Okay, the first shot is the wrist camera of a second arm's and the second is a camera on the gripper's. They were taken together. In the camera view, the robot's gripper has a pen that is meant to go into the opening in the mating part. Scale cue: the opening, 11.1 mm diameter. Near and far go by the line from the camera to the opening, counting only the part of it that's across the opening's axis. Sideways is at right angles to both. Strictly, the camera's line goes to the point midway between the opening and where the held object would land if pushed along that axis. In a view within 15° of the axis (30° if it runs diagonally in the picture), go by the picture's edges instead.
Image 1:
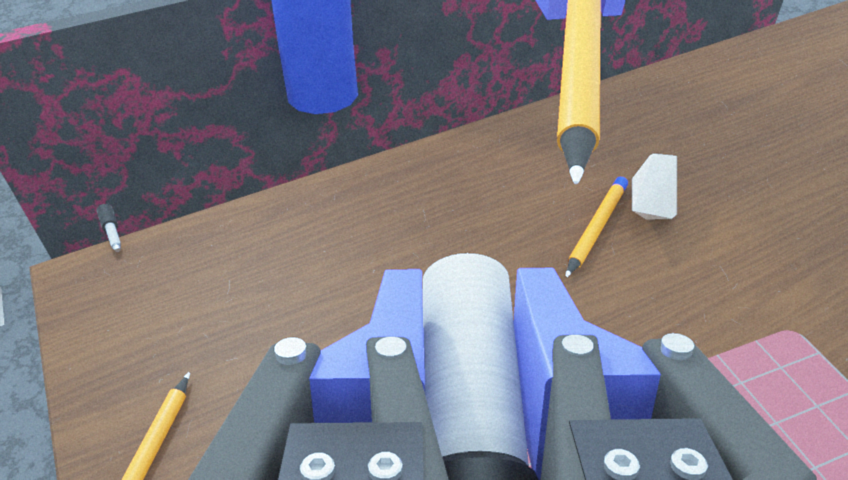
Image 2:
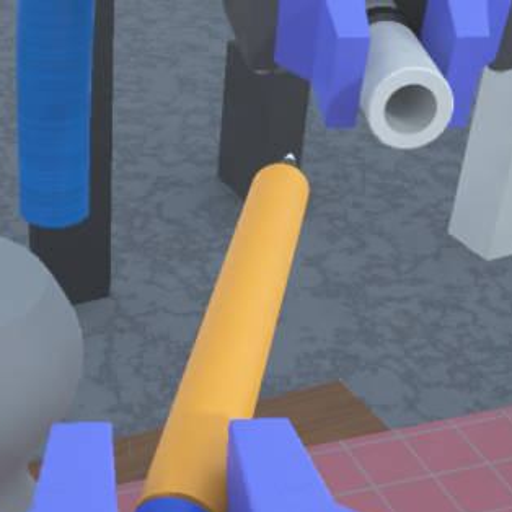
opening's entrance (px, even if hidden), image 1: [465, 279]
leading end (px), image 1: [576, 181]
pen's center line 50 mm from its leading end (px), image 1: [581, 68]
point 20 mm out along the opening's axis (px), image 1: [461, 210]
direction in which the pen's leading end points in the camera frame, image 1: [-0.18, 0.71, -0.67]
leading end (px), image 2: [290, 156]
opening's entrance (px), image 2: [410, 109]
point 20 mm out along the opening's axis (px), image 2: [427, 140]
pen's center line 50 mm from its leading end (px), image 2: [253, 278]
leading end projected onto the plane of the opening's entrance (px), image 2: [280, 110]
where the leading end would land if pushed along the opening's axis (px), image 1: [597, 280]
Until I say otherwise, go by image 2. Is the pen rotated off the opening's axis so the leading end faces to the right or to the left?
right
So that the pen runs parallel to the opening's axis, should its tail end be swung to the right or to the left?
right
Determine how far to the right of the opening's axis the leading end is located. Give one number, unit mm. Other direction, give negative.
-25
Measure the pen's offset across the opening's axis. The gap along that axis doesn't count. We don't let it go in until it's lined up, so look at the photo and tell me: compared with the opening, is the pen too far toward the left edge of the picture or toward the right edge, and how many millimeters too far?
Toward the left edge, 25 mm
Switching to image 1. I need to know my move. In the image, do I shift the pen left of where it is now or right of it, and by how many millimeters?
Left of it, 27 mm
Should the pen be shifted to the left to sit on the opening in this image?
Yes
